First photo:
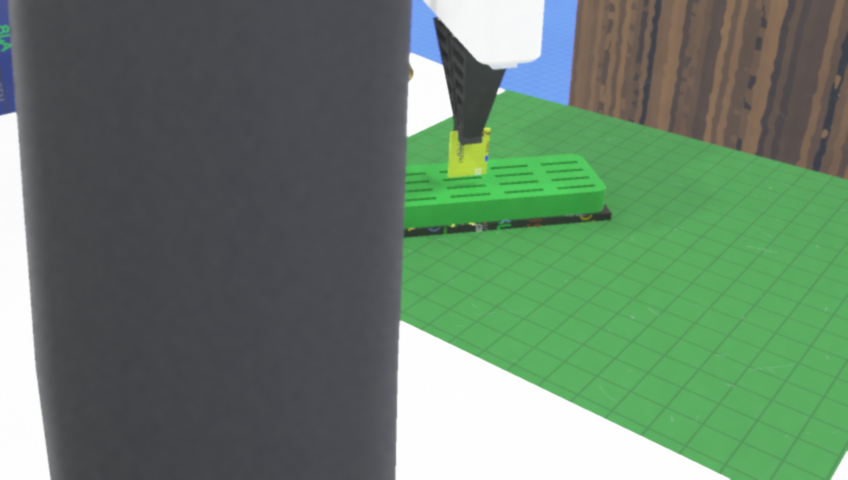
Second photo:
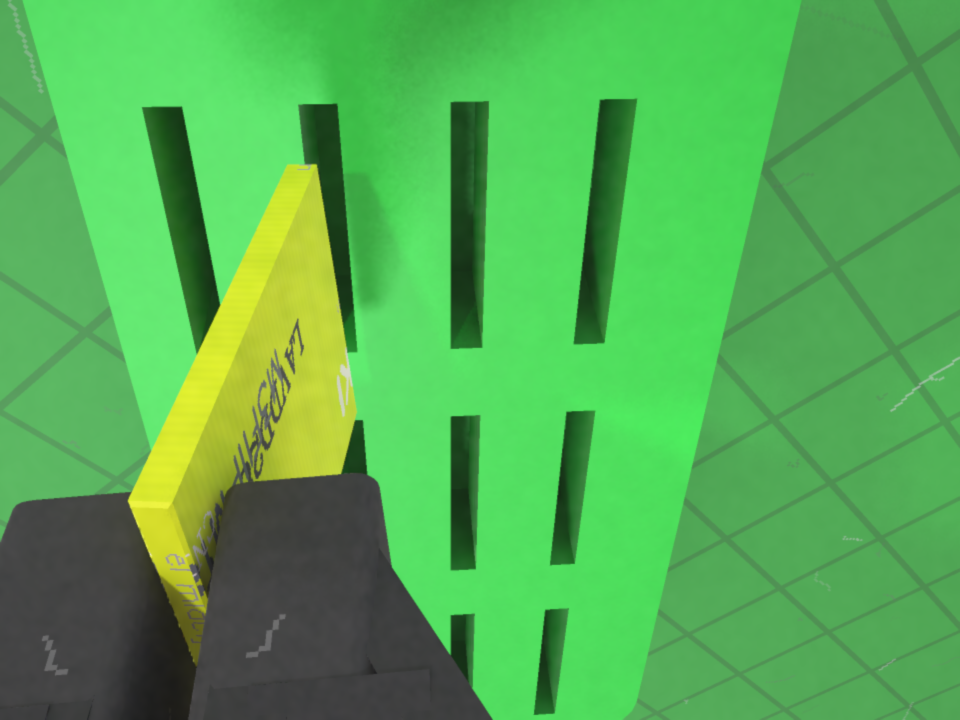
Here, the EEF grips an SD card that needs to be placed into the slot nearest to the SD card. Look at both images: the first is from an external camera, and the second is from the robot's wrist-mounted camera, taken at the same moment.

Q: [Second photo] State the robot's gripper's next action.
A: Swing the SD card's tail end 9° right, pivoting on its leading end. Twist it 3° clockwise, as seen from its tail end. Then guide it straight in.
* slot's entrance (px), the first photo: [466, 186]
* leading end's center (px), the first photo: [467, 175]
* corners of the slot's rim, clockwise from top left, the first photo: [446, 187], [485, 184], [486, 186], [447, 189]
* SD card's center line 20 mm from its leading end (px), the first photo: [469, 147]
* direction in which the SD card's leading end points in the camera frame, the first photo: [-0.03, 0.78, 0.62]
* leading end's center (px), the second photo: [326, 299]
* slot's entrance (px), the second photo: [330, 240]
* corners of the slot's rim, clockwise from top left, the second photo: [298, 104], [337, 103], [357, 352], [325, 353]
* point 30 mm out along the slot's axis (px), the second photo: [312, 506]
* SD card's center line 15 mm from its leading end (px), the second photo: [281, 431]
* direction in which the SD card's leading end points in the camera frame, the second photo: [0.08, -0.64, 0.76]
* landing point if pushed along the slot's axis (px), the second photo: [330, 242]
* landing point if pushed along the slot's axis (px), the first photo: [466, 186]
